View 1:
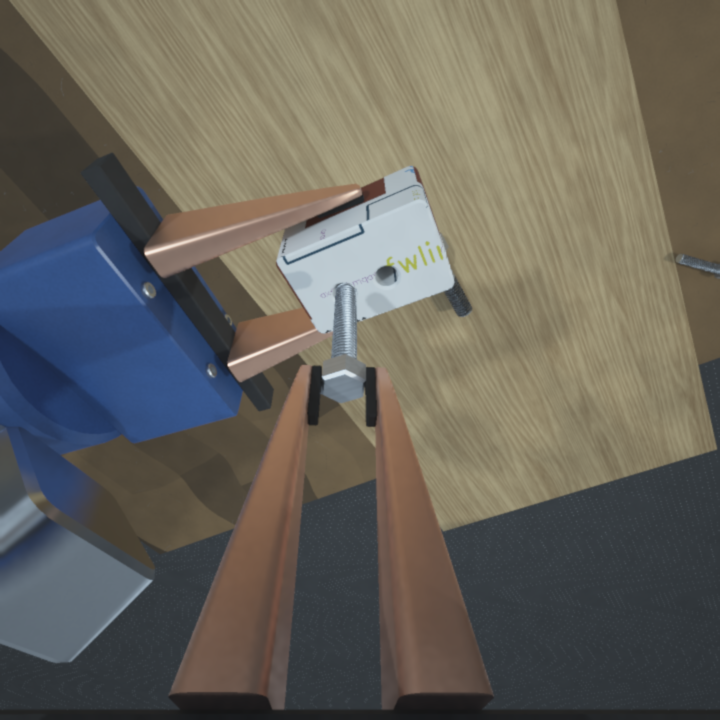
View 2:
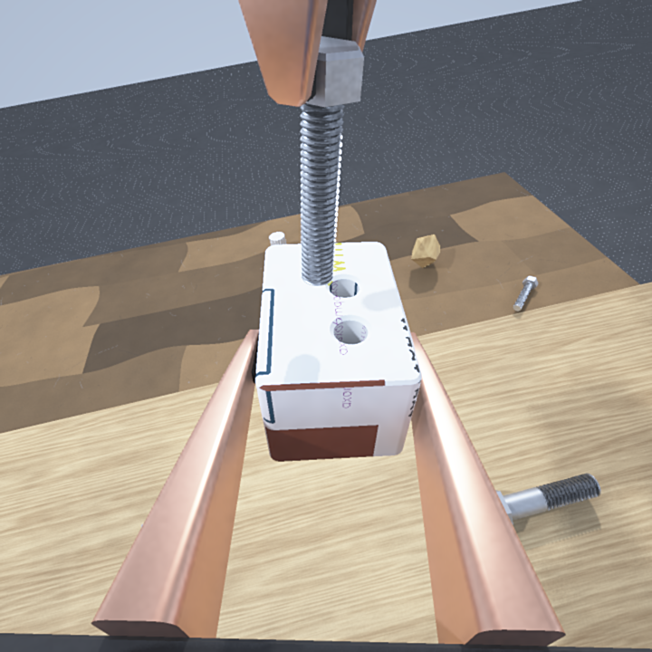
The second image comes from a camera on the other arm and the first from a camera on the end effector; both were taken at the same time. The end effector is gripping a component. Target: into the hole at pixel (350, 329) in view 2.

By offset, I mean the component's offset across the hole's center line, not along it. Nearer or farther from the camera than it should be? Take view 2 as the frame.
farther
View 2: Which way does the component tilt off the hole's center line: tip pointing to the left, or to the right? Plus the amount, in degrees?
left, 2°
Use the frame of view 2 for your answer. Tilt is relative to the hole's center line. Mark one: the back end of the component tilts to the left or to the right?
right
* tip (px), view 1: [346, 291]
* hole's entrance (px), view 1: [343, 294]
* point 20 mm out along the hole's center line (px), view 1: [342, 336]
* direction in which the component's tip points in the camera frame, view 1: [-0.01, -0.71, 0.71]
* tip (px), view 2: [317, 277]
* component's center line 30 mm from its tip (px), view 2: [322, 96]
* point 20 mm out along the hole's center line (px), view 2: [356, 240]
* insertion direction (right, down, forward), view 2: [-0.01, 0.71, 0.70]
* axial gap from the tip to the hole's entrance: 9.9 mm
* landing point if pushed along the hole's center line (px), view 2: [317, 316]
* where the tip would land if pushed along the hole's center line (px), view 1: [346, 272]
